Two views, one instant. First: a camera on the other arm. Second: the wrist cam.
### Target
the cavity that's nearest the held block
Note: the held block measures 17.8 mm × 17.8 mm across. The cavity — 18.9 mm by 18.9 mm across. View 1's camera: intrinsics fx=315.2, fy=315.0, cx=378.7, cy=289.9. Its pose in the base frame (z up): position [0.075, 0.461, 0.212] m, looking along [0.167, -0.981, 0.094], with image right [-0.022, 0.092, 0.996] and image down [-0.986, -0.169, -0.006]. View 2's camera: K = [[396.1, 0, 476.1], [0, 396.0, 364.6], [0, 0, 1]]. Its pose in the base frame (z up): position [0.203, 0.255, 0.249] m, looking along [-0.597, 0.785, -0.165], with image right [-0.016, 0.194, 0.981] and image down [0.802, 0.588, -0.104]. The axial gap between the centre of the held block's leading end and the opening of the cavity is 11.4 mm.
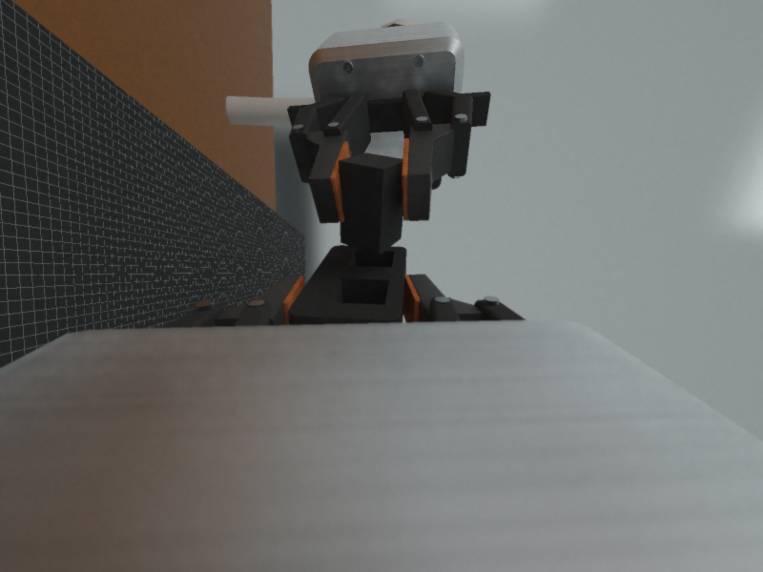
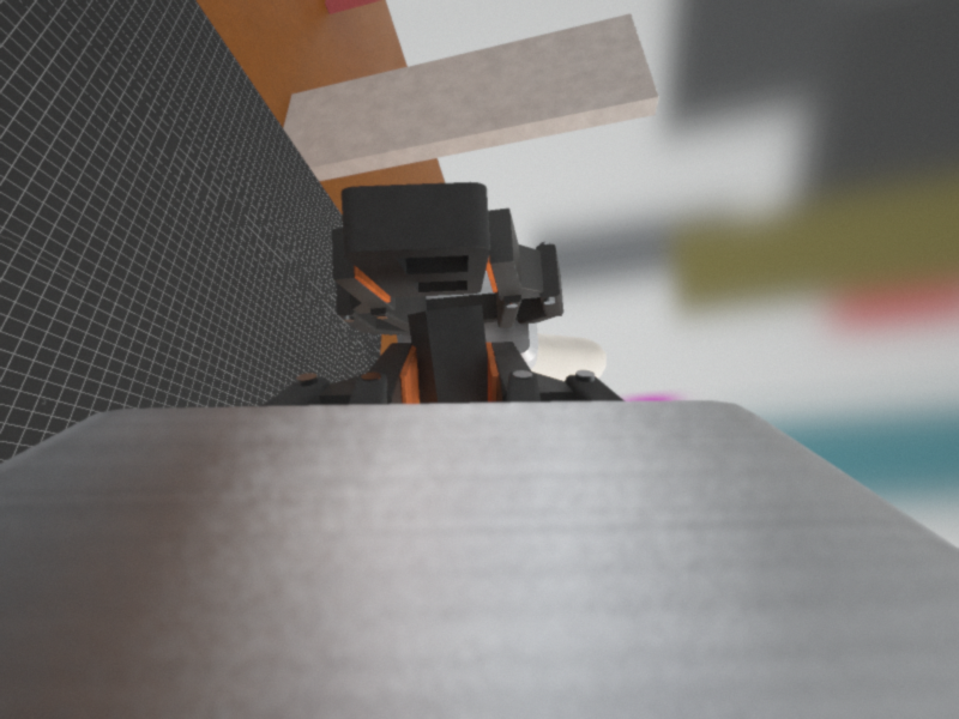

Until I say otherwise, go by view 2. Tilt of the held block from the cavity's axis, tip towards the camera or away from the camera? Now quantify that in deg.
towards, 6°

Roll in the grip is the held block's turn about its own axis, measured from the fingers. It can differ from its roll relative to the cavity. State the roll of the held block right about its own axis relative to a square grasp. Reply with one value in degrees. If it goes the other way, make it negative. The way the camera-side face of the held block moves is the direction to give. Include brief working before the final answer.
Across its tip, its midline runs from [415, 313] to [469, 307]
Square in the fingers, that would run from [414, 313] to [471, 306]
So it's rolled about 25° right
Answer: 25

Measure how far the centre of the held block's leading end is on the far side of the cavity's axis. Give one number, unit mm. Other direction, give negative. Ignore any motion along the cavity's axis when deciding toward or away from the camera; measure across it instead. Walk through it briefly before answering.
View 2: tip at [443, 310], cavity at [435, 265]
View 1: tip at [371, 240], cavity at [372, 258]
Let g be the gap along the axis, d the offset away from view 2's camera, and s the offset to the right in view 2
s ≈ 1.7 mm
In view 2 it looks 13.4 mm out along the axis: 0.97 g + 0.24 d = 13.4
In view 1 it looks 7.0 mm out along the axis: 0.93 g - 0.36 d - 0.07 s = 7.0
Solving: g = 11.4 mm, d = 9.7 mm
Answer: 9.7

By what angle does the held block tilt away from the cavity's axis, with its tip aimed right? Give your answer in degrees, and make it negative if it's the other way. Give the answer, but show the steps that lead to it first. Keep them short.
Tip at [443, 310]
20 mm back along its center line: [451, 373]
If it were straight, that would be at [446, 374]
The difference has a component of 5.1 px right
At about 3.2 px/mm, that's 5.1 / 3.2 = 1.6 mm
Its rear end leans asin(1.6 / 20) = 5° that way, so its tip points left
Answer: -5

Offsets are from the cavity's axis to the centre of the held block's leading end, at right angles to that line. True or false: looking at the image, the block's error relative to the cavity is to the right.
True

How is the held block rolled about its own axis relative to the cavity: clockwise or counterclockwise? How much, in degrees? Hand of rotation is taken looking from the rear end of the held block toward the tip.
clockwise, 24°

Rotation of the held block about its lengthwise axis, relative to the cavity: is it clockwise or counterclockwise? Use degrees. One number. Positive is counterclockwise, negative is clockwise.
-24

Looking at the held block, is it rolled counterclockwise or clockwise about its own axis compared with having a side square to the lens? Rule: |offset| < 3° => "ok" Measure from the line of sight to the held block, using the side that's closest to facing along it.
clockwise

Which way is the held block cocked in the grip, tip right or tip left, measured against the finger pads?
left
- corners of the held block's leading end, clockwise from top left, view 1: [340, 242], [364, 228], [401, 238], [379, 255]
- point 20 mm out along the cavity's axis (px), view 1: [371, 213]
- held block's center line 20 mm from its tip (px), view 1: [373, 191]
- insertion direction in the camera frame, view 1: [0.02, 0.89, 0.46]
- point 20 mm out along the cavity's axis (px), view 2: [438, 335]
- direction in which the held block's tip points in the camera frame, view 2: [-0.12, -0.99, -0.12]
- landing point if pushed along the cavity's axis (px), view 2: [441, 273]
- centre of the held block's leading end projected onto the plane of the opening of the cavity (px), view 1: [372, 266]

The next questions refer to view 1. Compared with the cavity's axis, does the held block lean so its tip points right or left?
left

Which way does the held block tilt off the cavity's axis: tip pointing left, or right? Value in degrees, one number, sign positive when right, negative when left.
-3
